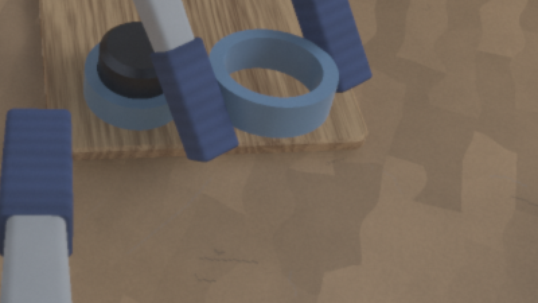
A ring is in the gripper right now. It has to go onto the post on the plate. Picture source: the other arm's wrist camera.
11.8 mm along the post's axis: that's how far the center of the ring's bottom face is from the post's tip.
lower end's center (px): (265, 97)
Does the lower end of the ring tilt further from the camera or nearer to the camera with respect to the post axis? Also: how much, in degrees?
nearer, 8°
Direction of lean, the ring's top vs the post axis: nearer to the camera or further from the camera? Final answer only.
further
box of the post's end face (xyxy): [106, 21, 173, 68]
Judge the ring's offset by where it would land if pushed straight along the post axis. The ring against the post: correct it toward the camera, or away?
away
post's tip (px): (140, 44)
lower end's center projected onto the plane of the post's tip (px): (255, 132)
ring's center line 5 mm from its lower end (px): (270, 79)
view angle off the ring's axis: 52°
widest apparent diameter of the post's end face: 67 px
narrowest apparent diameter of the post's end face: 47 px
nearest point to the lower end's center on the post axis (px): (144, 8)
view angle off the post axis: 46°
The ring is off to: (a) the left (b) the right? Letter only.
b
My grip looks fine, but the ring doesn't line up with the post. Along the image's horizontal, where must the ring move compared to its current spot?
To the left of it.
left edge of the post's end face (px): (107, 38)
